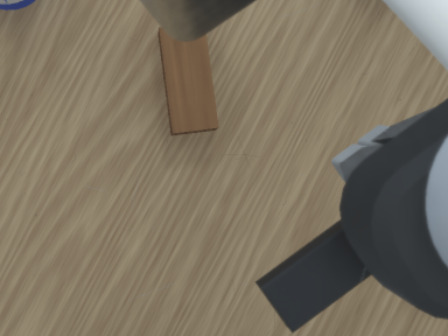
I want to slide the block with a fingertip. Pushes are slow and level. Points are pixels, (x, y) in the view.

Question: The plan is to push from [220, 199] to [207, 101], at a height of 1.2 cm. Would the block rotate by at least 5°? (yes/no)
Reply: yes
